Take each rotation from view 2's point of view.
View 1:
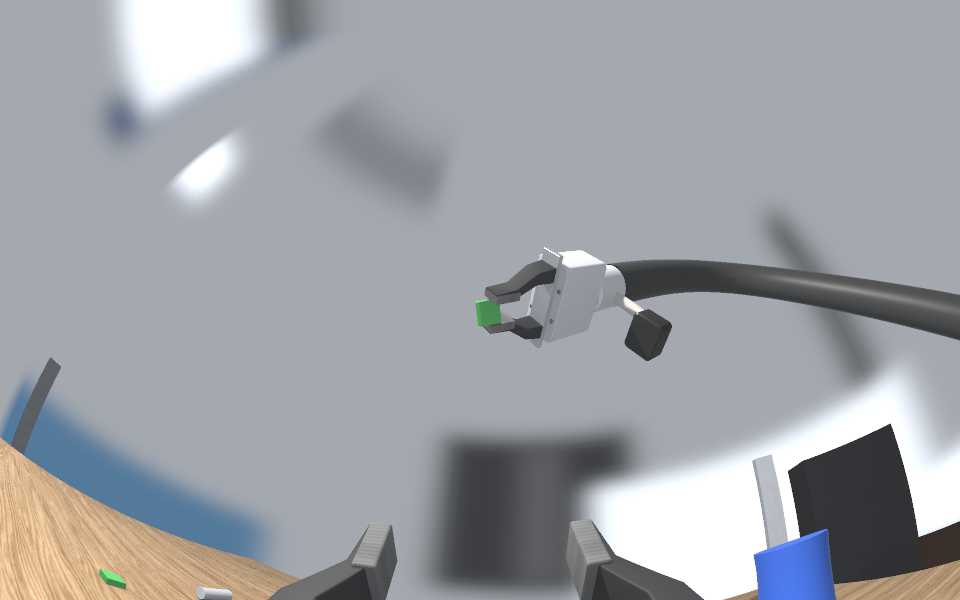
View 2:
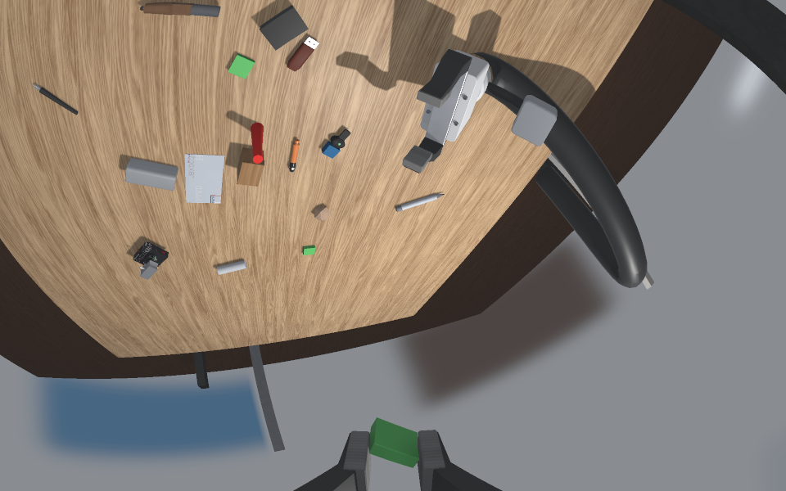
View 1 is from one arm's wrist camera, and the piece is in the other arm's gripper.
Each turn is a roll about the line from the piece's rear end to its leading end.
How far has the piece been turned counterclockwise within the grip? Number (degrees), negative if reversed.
-27

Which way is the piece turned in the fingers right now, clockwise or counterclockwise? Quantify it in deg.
27 deg clockwise
